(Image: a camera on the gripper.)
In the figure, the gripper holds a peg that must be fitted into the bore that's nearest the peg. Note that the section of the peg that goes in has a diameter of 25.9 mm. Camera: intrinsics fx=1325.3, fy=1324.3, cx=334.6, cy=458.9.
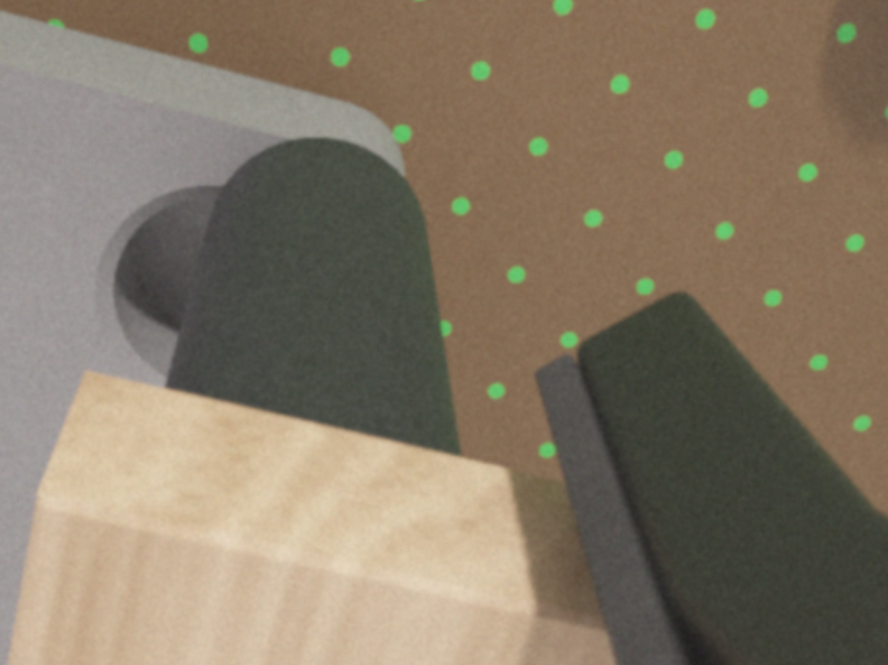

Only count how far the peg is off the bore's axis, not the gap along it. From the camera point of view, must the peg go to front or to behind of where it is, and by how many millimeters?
To behind, 10.7 mm
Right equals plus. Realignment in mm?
-10.8 mm
